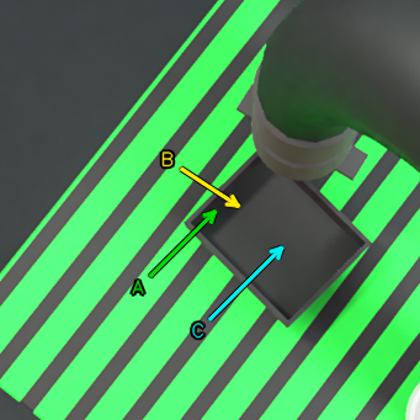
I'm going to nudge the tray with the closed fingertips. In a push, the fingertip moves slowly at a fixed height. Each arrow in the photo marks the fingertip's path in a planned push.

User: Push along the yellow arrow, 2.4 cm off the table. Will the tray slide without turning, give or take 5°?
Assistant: Yes
